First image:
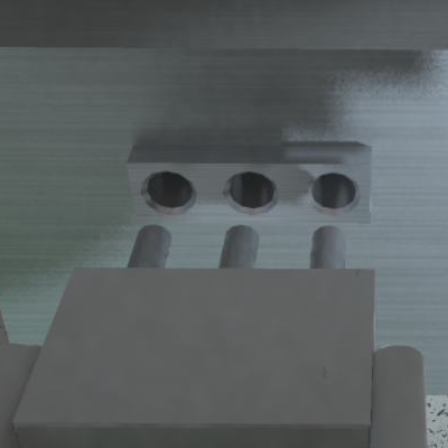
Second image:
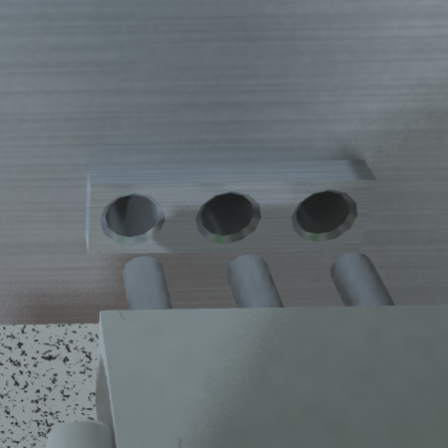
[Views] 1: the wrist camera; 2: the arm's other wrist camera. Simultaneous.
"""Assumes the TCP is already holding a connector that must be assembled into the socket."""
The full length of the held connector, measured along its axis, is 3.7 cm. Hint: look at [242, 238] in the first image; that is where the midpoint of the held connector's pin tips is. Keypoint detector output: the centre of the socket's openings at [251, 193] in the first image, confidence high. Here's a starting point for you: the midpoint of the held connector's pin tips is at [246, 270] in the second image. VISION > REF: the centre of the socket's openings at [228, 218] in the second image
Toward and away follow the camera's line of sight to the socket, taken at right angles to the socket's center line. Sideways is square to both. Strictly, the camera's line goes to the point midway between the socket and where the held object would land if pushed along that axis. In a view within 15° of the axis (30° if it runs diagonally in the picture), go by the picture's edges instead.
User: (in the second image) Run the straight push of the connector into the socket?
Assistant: Yes. It's lined up and straight, so guide it straight in.
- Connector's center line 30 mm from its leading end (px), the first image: [208, 411]
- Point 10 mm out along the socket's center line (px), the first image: [242, 238]
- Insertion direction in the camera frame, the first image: [0.00, -0.55, 0.83]
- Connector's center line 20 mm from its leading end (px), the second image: [294, 404]
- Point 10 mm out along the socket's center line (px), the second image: [246, 270]
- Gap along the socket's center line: 0.0100 m
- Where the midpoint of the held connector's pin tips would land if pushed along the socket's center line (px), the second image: [228, 218]
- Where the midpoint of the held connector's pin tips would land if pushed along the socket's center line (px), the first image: [251, 193]
